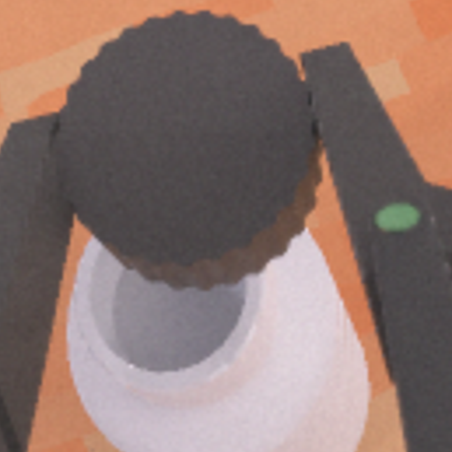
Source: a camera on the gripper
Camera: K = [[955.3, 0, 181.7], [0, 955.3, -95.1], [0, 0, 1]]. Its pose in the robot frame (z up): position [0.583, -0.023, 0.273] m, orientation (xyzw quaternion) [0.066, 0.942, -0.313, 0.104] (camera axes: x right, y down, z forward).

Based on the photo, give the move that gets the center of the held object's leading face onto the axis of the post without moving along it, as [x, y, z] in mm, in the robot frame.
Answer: [12.6, 11.6, 0.0]
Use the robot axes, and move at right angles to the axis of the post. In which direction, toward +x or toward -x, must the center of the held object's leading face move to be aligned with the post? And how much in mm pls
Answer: +x, 13 mm
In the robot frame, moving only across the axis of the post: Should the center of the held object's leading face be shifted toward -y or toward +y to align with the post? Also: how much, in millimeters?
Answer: +y, 12 mm
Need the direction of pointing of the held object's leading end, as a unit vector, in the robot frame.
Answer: [0.04, -0.03, -1.00]
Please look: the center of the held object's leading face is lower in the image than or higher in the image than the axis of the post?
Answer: higher
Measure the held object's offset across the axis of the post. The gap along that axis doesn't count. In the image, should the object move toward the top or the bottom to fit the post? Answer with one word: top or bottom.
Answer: bottom
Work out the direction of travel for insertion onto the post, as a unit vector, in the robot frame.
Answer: [0.00, 0.00, -1.00]
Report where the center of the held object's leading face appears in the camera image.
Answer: (199, 162)
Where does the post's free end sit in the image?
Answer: (167, 283)
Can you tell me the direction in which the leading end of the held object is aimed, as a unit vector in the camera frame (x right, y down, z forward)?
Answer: [0.20, 0.56, 0.81]
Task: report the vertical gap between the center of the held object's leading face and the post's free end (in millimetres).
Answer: 25 mm
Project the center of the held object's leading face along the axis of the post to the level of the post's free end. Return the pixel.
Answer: (229, 210)
